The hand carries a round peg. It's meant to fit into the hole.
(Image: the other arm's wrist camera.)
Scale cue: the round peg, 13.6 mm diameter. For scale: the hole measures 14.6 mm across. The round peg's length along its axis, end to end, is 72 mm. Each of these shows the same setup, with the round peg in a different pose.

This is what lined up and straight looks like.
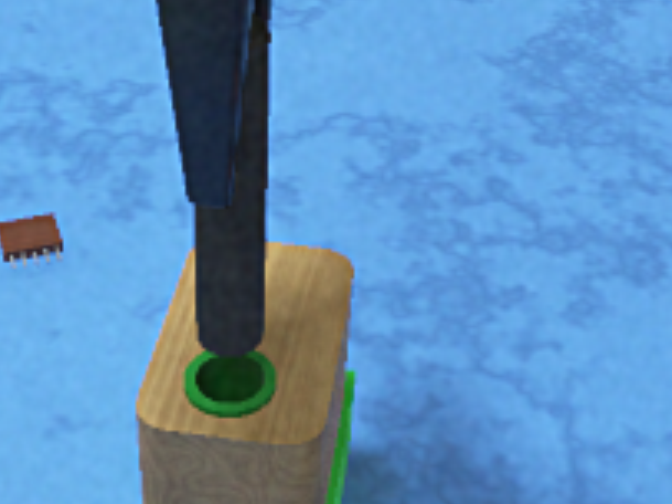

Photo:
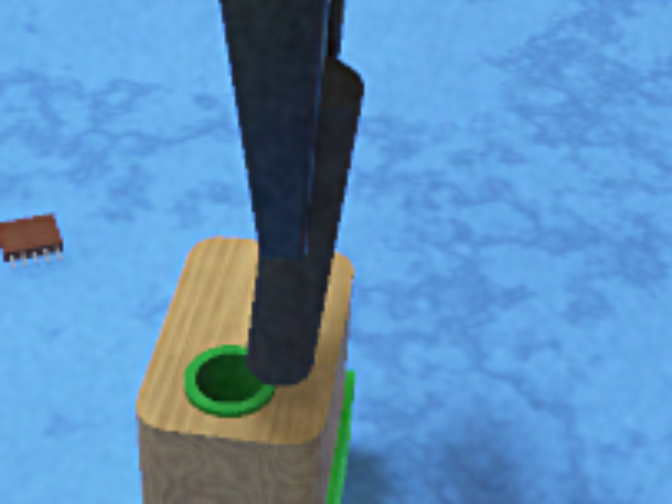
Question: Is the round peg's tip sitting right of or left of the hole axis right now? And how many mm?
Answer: 9.9 mm right
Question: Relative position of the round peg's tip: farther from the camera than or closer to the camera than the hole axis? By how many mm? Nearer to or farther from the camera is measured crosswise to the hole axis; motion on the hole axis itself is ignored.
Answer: 7.5 mm closer
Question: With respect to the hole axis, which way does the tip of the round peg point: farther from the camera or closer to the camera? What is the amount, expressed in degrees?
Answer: 6° farther
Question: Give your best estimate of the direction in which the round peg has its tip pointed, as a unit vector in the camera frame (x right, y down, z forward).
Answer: [-0.16, 0.73, 0.67]
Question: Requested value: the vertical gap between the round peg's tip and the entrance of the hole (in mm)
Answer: 12.0

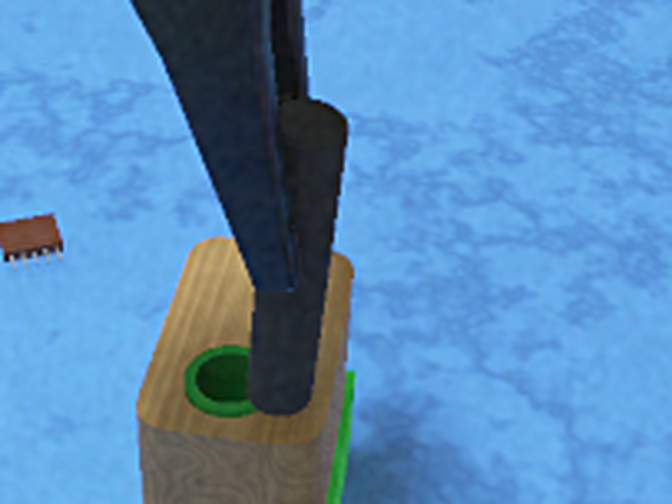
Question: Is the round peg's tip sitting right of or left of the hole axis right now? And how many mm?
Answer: 10.1 mm right
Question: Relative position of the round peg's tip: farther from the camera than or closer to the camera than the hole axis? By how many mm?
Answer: 6.0 mm closer
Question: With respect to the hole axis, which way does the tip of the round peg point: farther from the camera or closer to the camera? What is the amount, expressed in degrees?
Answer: 5° farther
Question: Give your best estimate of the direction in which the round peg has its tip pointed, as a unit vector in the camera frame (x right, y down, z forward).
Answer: [-0.13, 0.74, 0.66]
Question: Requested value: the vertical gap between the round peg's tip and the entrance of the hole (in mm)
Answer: 1.8

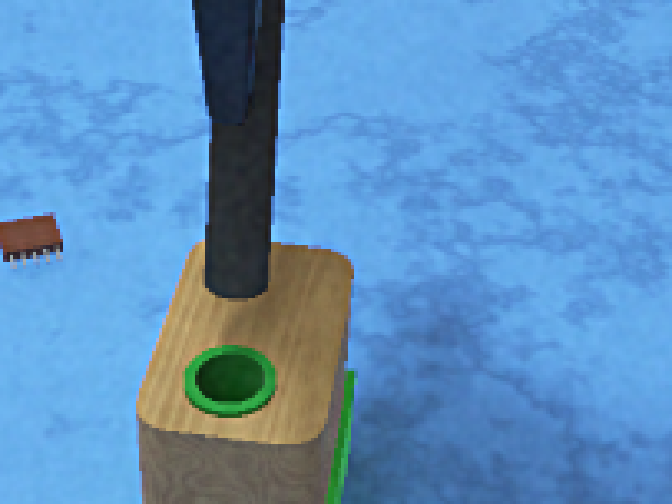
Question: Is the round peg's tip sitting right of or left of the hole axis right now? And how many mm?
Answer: 1.2 mm right
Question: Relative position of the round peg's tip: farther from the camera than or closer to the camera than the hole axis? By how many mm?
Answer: 12.9 mm farther
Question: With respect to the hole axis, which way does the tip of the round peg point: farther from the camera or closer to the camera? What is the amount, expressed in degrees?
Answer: 18° closer
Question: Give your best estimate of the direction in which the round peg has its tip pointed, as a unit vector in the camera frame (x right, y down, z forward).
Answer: [-0.09, 0.94, 0.32]
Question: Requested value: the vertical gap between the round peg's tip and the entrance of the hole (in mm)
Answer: 13.3

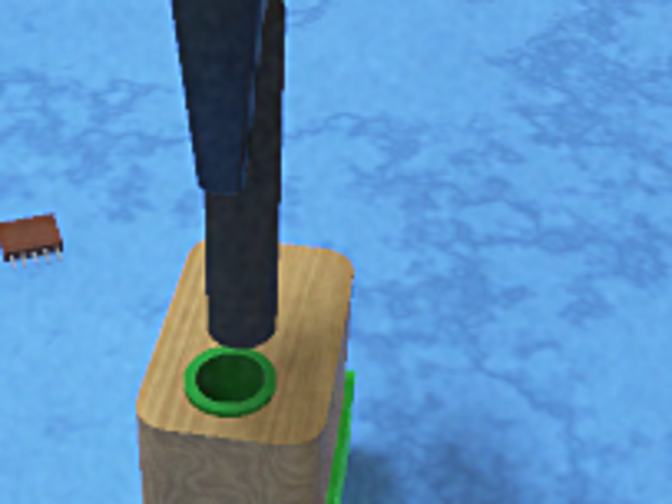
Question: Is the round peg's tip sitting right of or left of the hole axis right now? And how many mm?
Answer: 2.3 mm right
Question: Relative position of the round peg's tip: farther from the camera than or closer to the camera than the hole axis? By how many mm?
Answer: 6.6 mm closer
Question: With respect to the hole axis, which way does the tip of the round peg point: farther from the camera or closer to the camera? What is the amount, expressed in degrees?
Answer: 1° farther
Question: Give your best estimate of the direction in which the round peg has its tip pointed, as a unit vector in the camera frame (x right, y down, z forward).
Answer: [-0.08, 0.79, 0.61]
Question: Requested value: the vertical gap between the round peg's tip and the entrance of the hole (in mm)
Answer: 20.4

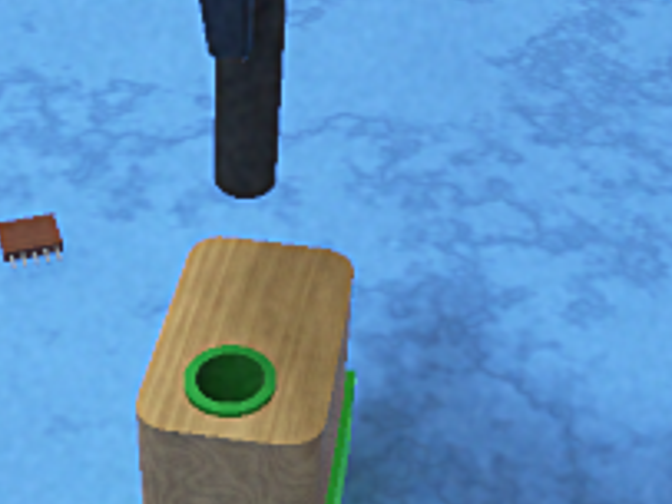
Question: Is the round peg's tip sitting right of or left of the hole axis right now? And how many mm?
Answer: 2.9 mm right
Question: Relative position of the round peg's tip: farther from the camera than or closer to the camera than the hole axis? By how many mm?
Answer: 34.6 mm farther
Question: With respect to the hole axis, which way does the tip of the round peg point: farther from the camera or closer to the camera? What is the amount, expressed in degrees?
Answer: 7° farther
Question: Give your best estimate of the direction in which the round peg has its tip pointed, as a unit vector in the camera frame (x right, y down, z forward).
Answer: [-0.11, 0.72, 0.69]
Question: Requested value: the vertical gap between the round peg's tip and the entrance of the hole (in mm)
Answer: 25.6

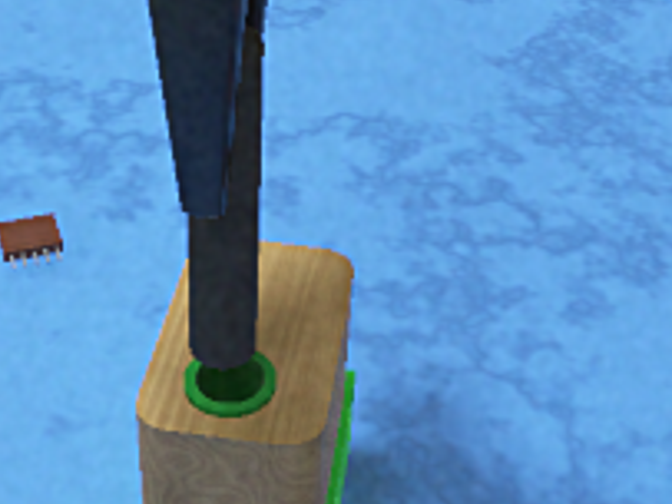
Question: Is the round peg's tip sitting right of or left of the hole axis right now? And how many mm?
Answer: 1.5 mm left
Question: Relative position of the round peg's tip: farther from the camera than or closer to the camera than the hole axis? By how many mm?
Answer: 0.5 mm closer
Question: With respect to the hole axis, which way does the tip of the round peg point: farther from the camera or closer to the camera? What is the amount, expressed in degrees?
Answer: 2° closer
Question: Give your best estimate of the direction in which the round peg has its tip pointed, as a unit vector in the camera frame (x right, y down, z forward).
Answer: [-0.08, 0.82, 0.57]
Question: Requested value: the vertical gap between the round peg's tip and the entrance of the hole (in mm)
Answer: 8.8

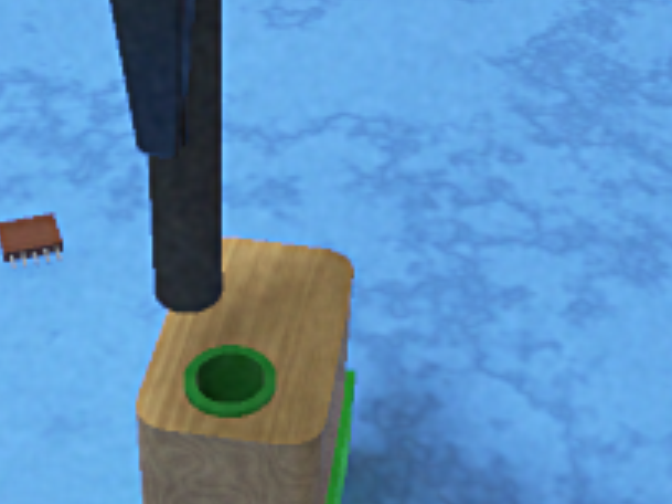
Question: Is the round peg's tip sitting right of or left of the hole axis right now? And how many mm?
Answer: 8.2 mm left
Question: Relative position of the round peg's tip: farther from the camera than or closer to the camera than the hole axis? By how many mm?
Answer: 5.0 mm farther
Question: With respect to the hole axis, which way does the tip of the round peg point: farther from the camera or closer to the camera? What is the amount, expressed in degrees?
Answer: 0°
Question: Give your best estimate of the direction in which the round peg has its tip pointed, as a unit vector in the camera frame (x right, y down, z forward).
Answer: [-0.08, 0.80, 0.60]
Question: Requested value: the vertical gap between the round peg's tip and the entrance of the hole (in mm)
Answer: 19.2
